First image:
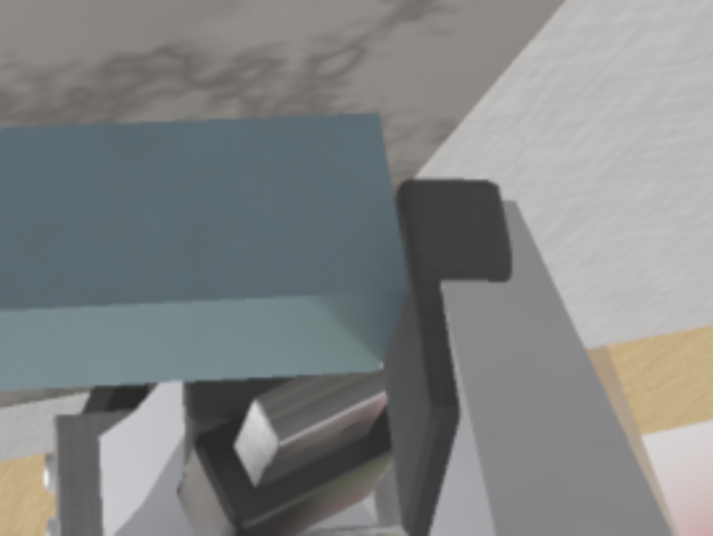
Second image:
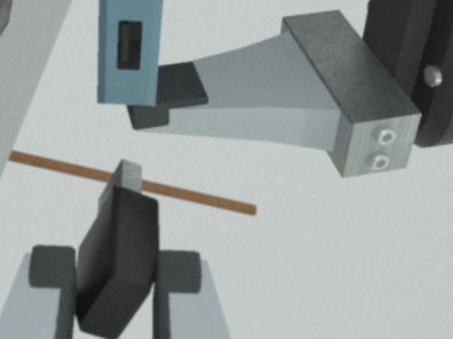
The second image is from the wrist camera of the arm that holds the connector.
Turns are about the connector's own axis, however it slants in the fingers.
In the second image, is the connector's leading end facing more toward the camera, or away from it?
away
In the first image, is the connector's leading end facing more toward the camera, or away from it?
toward
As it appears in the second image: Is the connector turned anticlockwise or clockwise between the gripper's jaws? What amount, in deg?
22 degrees clockwise
